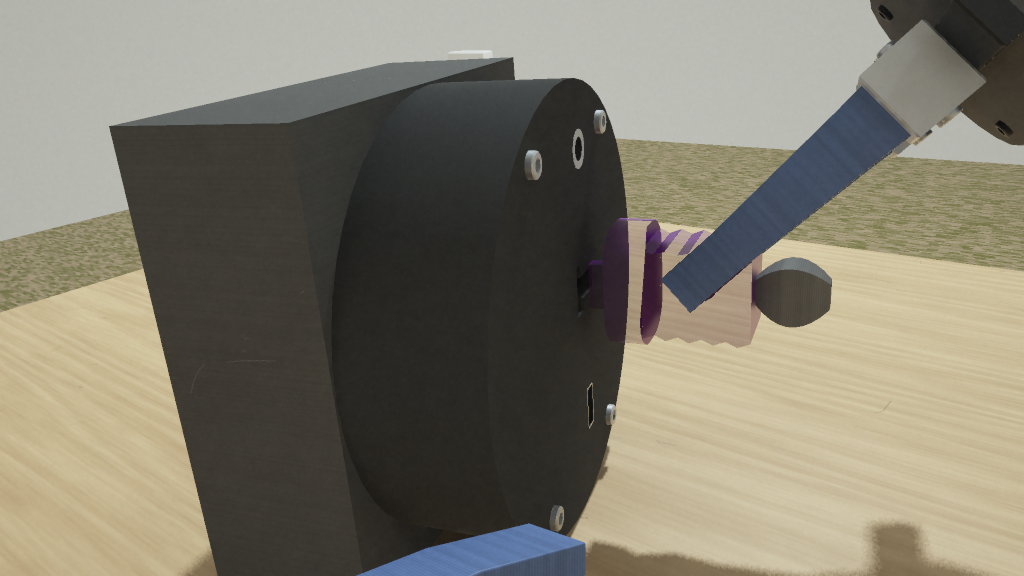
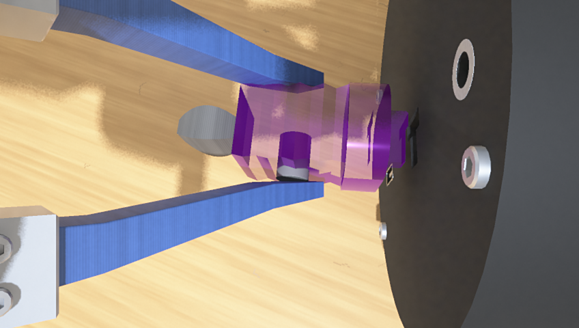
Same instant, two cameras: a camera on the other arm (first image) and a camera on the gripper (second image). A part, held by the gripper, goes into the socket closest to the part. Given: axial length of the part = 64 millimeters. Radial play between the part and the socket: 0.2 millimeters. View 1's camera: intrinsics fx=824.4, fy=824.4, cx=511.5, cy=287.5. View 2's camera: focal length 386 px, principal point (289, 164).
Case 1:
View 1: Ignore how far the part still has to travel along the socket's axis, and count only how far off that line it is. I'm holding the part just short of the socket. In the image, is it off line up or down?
up
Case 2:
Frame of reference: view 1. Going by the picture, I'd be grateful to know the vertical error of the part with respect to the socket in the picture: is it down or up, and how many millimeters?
Up, 1.9 mm
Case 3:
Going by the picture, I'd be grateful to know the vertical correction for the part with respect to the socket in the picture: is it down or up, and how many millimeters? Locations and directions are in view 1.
Down, 1.9 mm
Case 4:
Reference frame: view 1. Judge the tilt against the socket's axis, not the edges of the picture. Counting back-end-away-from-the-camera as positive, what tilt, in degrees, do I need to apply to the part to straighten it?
2 degrees
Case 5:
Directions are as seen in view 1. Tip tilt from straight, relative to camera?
2° away from the camera.
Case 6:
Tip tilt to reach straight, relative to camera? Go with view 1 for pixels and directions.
2° toward the camera.
